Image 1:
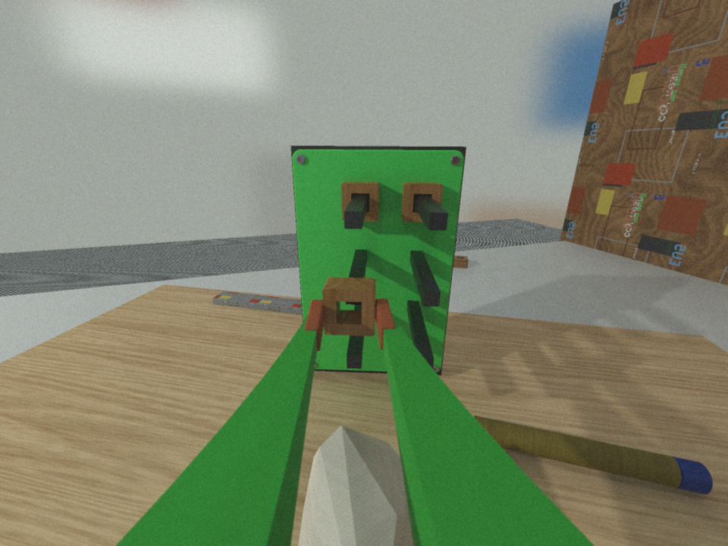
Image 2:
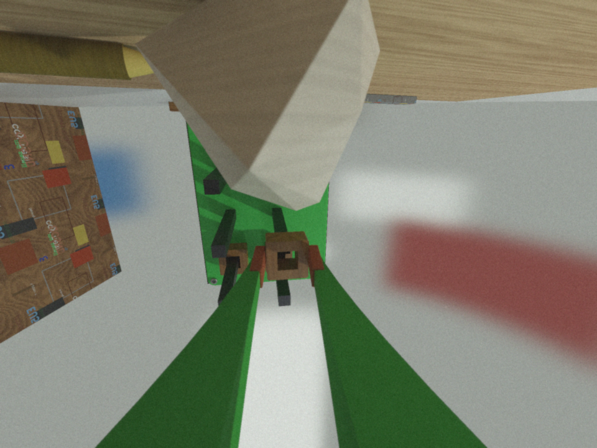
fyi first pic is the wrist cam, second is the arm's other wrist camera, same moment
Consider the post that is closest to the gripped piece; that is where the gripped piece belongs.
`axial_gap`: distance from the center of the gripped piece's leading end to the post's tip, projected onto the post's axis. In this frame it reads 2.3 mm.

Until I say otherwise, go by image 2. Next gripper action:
It's lined up and straight, so push it straight on.
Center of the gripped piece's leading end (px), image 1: [351, 299]
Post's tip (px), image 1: [353, 297]
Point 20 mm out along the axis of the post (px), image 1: [349, 318]
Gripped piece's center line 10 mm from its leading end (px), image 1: [349, 309]
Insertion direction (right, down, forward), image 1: [0.04, -0.35, 0.94]
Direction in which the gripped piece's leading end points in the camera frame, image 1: [0.05, -0.35, 0.93]
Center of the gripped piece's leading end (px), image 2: [285, 249]
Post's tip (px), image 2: [283, 248]
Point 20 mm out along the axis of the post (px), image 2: [287, 265]
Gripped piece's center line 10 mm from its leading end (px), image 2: [287, 258]
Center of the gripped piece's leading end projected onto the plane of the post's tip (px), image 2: [285, 248]
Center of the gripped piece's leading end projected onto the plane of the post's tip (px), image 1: [352, 297]
